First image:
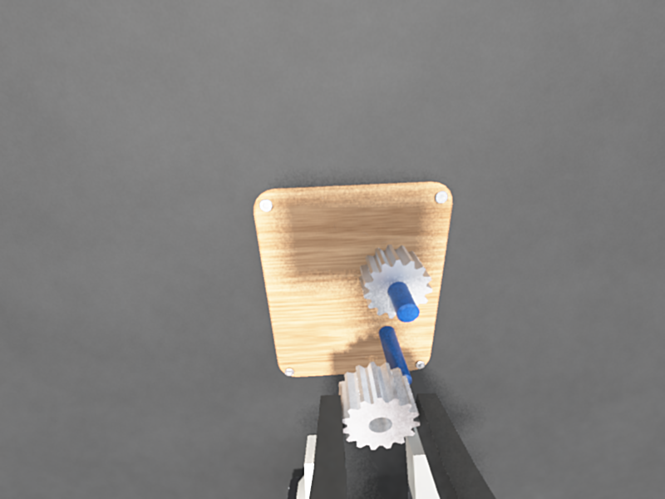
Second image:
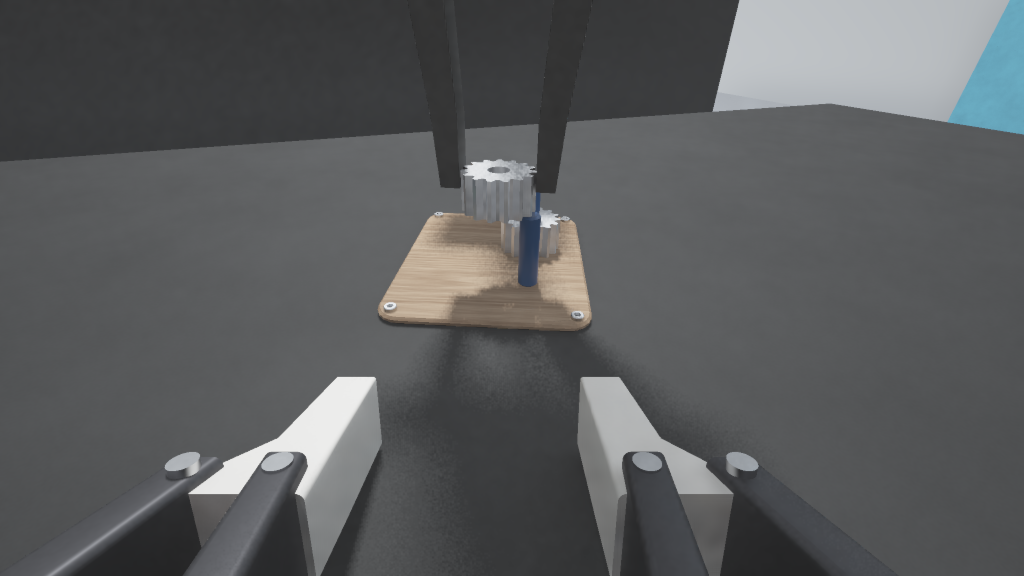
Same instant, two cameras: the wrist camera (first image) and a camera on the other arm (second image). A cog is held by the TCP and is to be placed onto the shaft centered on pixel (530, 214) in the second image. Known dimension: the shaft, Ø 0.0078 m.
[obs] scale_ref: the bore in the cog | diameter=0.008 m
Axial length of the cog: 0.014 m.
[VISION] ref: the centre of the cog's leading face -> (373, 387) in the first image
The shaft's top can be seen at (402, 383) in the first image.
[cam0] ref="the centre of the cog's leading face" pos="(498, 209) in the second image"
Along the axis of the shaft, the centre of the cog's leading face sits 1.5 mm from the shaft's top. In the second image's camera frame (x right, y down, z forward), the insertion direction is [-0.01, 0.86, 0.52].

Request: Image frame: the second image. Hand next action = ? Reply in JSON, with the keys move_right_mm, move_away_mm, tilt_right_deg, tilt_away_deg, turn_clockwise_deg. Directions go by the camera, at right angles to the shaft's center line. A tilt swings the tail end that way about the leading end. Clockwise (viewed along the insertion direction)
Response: {"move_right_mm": 11.5, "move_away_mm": -0.7, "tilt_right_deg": 0, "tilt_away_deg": 0, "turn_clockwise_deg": 0}
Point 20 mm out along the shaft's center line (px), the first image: (418, 436)
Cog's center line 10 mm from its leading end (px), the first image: (377, 412)
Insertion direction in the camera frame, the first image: [-0.03, -0.42, 0.91]
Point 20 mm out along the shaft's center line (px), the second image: (532, 158)
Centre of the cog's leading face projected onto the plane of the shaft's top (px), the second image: (498, 212)
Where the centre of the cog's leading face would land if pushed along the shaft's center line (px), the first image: (372, 384)
